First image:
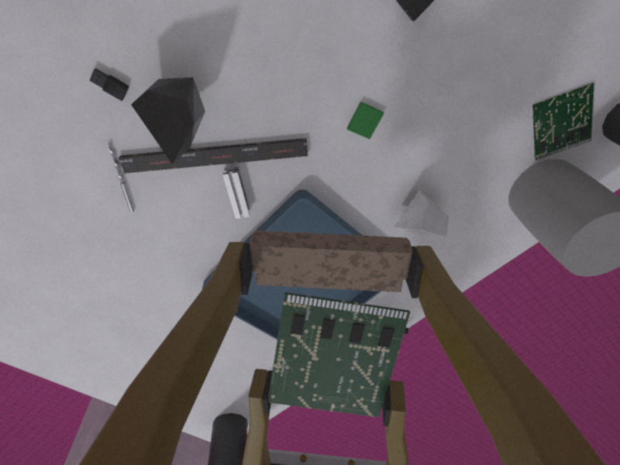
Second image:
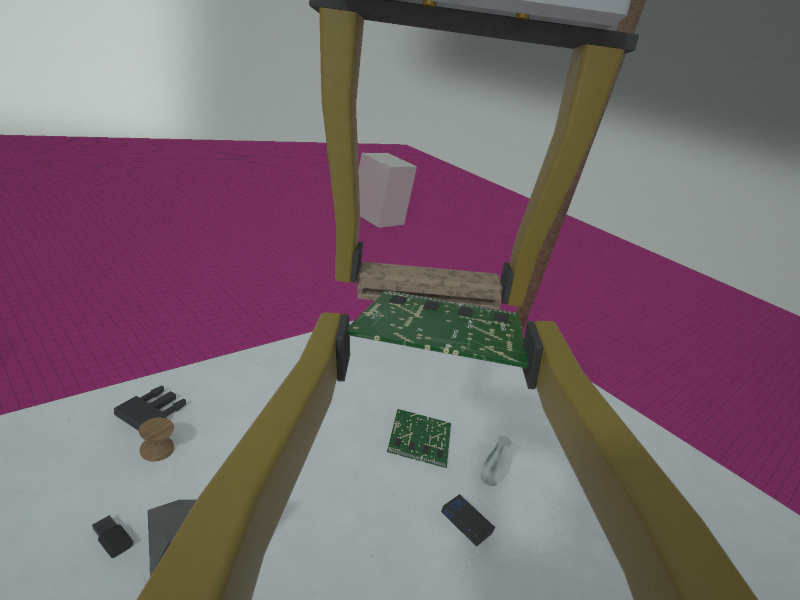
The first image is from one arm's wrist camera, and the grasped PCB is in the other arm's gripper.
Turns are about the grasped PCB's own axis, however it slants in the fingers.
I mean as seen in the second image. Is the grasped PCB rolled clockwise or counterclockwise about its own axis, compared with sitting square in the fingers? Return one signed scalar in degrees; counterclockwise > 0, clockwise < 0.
-6
